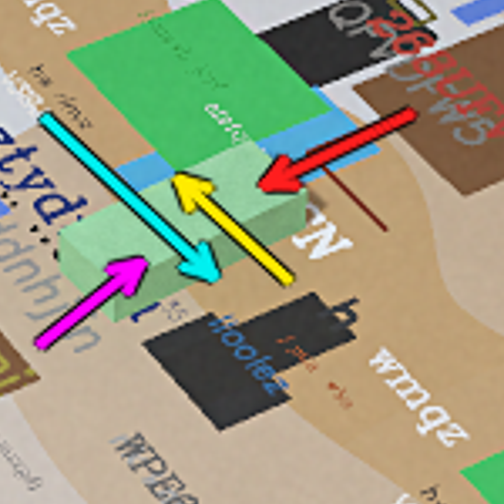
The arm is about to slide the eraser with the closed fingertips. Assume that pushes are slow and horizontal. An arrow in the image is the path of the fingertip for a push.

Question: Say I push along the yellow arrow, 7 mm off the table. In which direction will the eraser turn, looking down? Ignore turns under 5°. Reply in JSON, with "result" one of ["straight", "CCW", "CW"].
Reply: {"result": "CCW"}
